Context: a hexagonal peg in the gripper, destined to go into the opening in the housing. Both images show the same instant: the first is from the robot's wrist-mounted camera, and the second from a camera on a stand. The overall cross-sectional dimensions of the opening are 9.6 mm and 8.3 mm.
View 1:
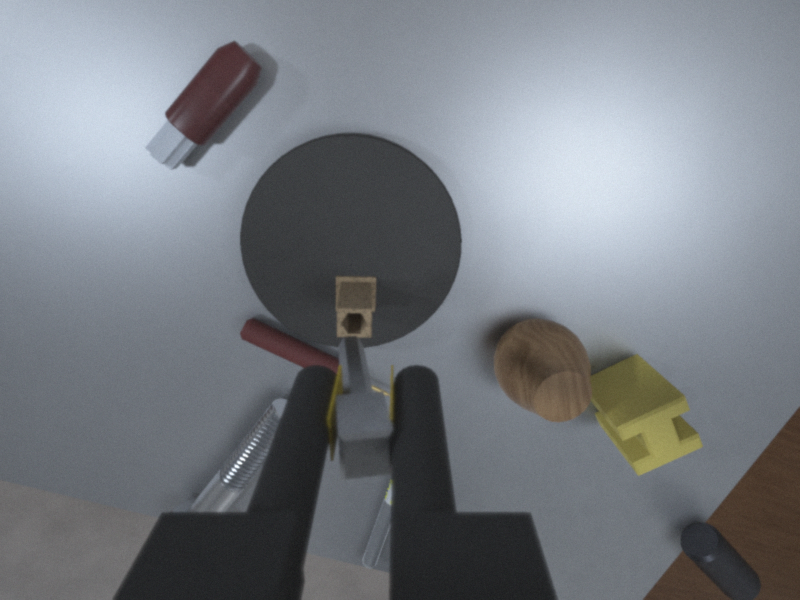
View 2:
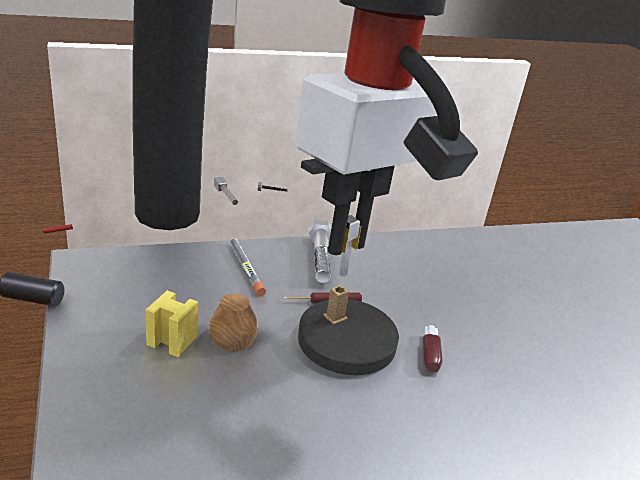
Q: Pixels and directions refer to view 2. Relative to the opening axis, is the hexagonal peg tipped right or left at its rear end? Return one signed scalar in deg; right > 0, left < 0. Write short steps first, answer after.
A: Leading end at (343, 273)
50 mm back along its center line: (349, 228)
If it were straight, that would be at (351, 225)
The difference has a component of 1.4 px left
At about 1.19 px/mm, that's 1.4 / 1.19 = 1.2 mm
Its rear end leans asin(1.2 / 50) = 1° that way, so its leading end points right
So: -1
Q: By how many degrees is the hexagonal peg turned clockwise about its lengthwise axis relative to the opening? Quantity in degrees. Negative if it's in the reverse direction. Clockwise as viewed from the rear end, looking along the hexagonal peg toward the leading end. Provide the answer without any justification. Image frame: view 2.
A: -3
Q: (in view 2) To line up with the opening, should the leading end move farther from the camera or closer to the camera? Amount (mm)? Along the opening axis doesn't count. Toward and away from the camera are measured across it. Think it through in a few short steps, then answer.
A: View 2: leading end at (343, 273), opening at (339, 290)
View 1: leading end at (350, 346), opening at (354, 323)
Let g be the gap along the axis, d the offset away from view 2's camera, and s the offset to the right in view 2
s ≈ 0.3 mm
In view 2 it looks 14.8 mm out along the axis: 0.82 g + 0.58 d = 14.8
In view 1 it looks -0.7 mm across the axis (right is positive): -0.66 d - 0.75 s = -0.7
Solving: g = 17.5 mm, d = 0.7 mm
So: closer, 0.7 mm
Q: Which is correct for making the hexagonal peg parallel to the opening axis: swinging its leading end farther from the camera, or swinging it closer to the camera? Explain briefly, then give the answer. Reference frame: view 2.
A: Leading end at (343, 273)
50 mm back along its center line: (349, 228)
If it were straight, that would be at (351, 225)
The difference has a component of 3.0 px closer to the camera
At about 0.59 px/mm, that's 3.0 / 0.59 = 5.1 mm
Its rear end leans asin(5.1 / 50) = 6° that way, so its leading end points farther from the camera
So: closer
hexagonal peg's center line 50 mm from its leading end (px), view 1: (363, 433)
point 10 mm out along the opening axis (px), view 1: (353, 335)
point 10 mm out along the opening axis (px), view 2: (341, 280)
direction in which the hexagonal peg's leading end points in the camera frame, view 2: [-0.08, 0.80, 0.60]
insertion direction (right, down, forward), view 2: [-0.12, 0.85, 0.52]
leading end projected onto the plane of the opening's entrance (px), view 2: (340, 289)
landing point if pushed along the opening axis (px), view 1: (352, 324)
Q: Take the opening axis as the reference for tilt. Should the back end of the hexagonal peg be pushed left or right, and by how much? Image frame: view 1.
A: Left, 5°
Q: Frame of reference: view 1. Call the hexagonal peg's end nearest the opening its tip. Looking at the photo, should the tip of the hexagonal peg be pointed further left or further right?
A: It should be pointed further right.
